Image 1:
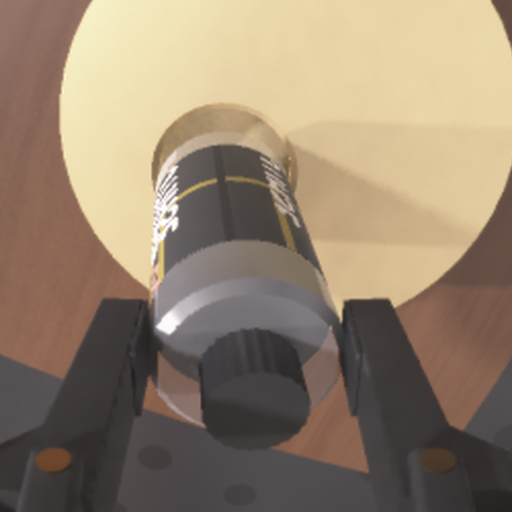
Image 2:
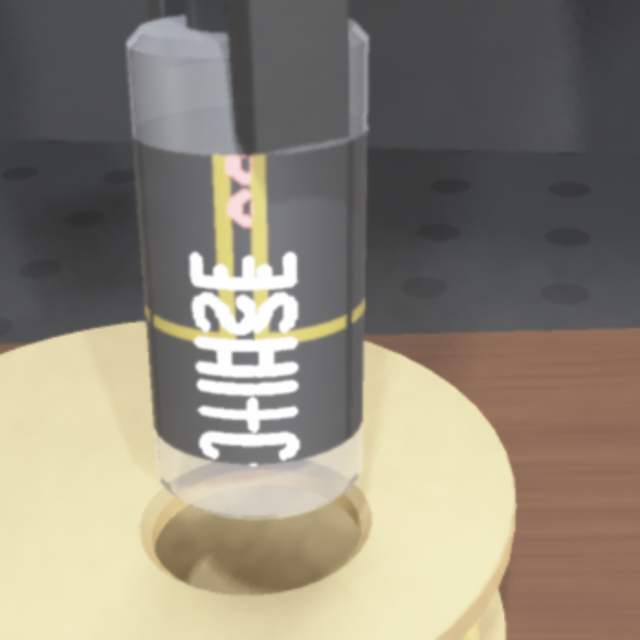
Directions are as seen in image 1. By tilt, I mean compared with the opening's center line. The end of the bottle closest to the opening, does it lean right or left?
It leans left.
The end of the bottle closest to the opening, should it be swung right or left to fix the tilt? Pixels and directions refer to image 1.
It should be swung right.
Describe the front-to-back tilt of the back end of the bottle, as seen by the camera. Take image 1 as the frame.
Leaning away from the camera
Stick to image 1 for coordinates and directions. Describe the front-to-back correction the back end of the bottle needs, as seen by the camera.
Leaning toward the camera
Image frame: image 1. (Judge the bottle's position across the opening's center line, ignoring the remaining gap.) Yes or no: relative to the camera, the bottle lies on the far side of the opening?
Yes
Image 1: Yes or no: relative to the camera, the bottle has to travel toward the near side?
Yes
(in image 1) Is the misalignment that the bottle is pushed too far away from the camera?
Yes
